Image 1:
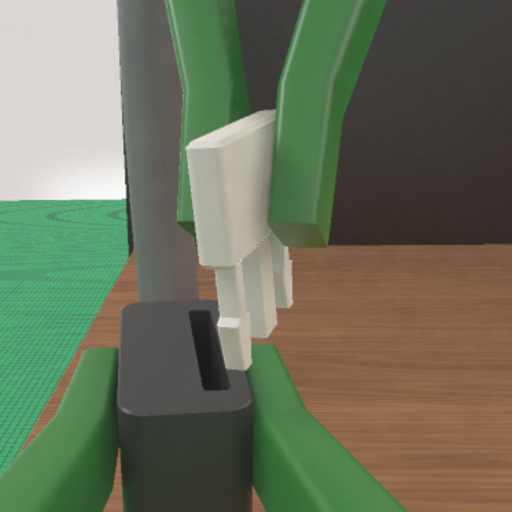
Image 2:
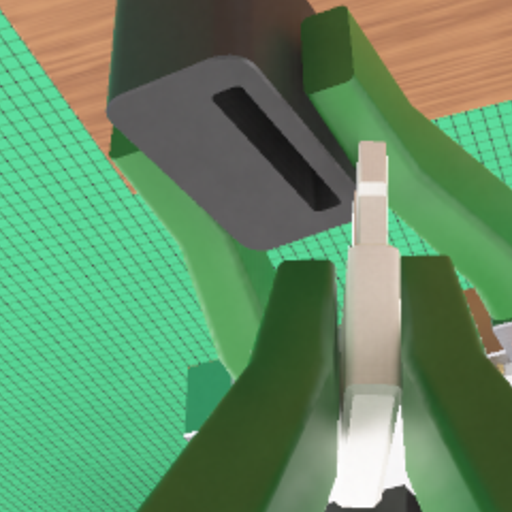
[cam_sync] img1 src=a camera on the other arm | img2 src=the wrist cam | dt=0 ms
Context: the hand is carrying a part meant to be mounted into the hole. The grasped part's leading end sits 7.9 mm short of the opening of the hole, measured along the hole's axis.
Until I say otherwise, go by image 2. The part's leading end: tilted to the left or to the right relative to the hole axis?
Right
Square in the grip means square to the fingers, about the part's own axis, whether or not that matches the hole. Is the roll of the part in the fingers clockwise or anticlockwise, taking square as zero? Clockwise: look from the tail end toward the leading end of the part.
Clockwise
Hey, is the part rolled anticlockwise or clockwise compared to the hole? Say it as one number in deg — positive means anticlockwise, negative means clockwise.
-28
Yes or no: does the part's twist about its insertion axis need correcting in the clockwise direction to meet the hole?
No
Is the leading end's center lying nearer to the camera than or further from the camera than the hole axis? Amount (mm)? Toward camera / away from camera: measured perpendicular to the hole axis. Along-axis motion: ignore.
Further, 5.3 mm
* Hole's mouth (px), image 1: (207, 345)
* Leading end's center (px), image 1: (262, 332)
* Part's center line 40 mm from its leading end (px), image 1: (244, 142)
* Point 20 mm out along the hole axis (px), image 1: (206, 262)
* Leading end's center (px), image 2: (366, 202)
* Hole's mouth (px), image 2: (280, 153)
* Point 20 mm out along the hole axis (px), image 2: (286, 253)
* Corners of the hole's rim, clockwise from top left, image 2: (208, 96), (239, 84), (343, 203), (316, 213)
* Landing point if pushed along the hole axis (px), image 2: (361, 165)
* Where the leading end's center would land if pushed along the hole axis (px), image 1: (261, 365)
